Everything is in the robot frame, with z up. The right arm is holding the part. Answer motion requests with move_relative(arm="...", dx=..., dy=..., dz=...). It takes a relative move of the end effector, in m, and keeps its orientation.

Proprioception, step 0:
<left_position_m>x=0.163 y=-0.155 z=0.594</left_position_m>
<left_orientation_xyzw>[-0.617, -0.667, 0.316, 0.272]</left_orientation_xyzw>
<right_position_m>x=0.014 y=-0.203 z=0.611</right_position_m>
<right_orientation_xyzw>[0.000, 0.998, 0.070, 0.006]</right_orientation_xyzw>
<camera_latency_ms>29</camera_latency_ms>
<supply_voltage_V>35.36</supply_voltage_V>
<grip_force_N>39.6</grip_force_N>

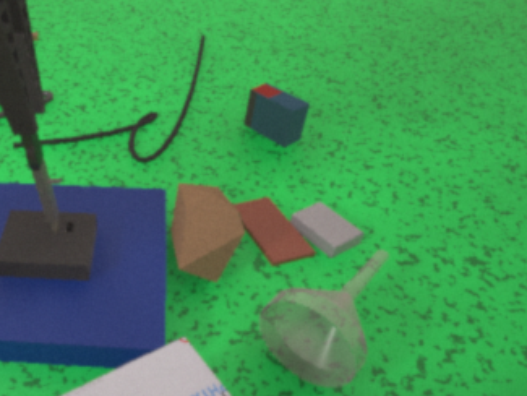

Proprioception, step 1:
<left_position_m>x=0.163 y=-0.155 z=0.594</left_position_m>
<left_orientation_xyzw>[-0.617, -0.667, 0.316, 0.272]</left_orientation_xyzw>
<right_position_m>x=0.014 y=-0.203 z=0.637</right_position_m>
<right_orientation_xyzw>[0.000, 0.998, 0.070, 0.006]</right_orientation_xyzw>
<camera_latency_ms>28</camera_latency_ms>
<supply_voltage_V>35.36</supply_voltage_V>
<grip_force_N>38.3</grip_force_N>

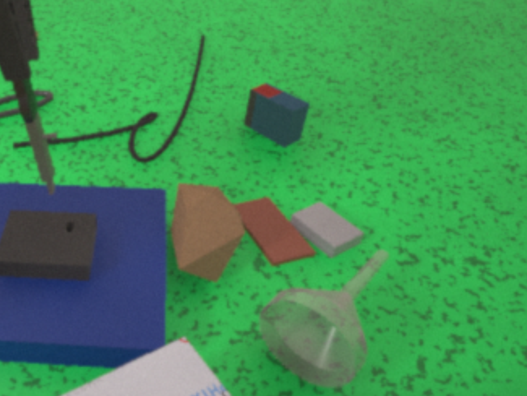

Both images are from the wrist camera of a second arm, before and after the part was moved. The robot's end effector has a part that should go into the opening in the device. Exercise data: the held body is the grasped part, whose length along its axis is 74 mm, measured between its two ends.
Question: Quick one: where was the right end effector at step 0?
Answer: x=0.014 y=-0.203 z=0.611

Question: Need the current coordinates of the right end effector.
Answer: x=0.014 y=-0.203 z=0.637

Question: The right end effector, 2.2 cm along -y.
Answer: move_relative(arm="right", dx=0.000, dy=-0.022, dz=0.000)
